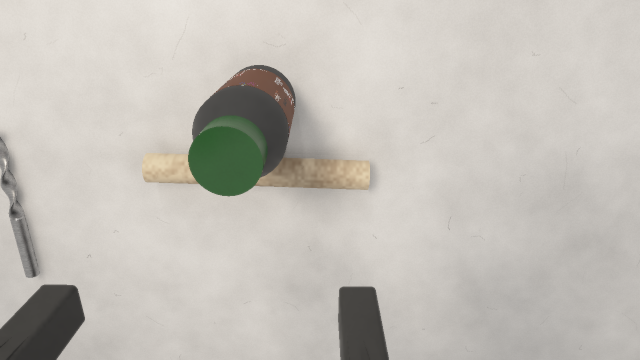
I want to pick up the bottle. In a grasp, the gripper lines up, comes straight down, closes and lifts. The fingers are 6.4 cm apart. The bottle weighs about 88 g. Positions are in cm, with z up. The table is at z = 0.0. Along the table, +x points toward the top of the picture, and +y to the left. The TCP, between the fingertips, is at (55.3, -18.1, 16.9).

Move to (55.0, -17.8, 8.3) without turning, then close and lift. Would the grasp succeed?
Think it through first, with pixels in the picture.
Open fingertips: (175, 180) and (322, 181)
Their height above the table: 8.3 cm
Way in: clear.
The fingers overlap it by 2.2 cm from their tips.
They meet a corner or a slope.
That's too steep for friction to hold.
Answer: No.
